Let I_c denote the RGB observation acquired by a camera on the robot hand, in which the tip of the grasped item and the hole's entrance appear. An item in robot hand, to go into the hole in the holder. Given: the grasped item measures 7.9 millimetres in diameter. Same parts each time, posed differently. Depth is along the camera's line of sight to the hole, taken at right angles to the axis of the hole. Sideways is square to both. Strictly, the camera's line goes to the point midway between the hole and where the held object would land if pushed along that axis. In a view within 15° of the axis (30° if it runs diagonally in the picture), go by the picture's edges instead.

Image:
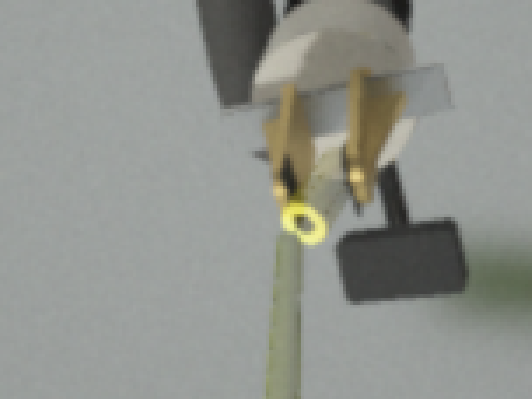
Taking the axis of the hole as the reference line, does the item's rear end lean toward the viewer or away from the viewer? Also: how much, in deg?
Toward, 20.0°
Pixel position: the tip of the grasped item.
(289, 241)
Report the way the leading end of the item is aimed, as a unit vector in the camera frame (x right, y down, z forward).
[0.09, -0.31, 0.95]

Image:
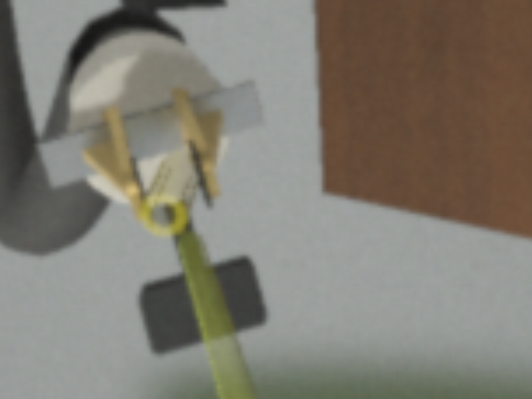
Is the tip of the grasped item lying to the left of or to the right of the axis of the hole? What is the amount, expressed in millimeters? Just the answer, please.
Right, 11.0 mm
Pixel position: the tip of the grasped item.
(190, 242)
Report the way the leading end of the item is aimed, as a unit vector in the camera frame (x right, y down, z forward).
[-0.21, -0.31, 0.93]
